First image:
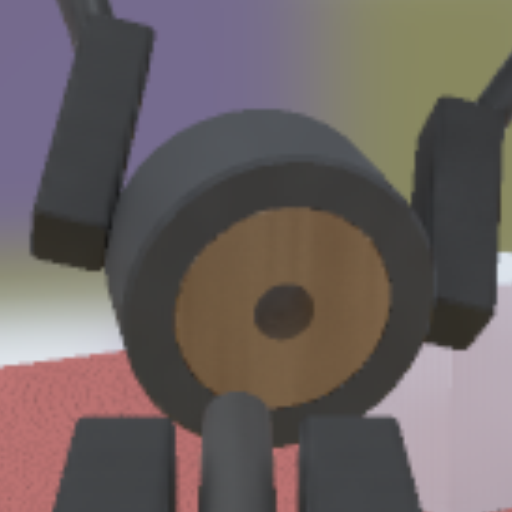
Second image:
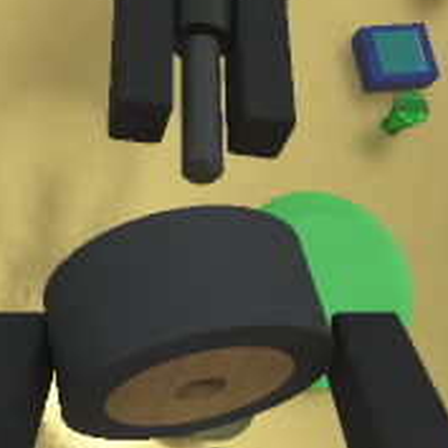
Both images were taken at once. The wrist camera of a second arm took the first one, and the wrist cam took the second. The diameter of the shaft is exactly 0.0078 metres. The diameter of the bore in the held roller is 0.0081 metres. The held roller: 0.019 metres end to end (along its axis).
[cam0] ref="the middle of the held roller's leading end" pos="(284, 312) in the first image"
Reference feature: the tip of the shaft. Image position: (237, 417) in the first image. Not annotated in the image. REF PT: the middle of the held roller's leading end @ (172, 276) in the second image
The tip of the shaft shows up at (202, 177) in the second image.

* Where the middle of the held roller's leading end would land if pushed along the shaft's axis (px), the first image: (291, 387)
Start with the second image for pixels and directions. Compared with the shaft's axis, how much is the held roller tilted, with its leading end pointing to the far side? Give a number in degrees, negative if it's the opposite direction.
1
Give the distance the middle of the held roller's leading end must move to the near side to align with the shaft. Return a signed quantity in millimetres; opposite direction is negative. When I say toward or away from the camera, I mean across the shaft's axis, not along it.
-5.1
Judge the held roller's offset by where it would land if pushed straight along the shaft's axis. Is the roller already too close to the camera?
Yes
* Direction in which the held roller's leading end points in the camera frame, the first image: [0.21, 0.43, -0.88]
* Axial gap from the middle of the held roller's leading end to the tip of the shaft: 22.1 mm
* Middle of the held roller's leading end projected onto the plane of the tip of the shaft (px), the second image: (173, 161)
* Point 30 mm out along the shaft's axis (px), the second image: (204, 333)
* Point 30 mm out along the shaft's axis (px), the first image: (237, 316)
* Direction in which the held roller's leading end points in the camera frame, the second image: [-0.21, -0.84, 0.50]
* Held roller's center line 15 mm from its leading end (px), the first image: (258, 264)
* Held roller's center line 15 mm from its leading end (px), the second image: (193, 361)
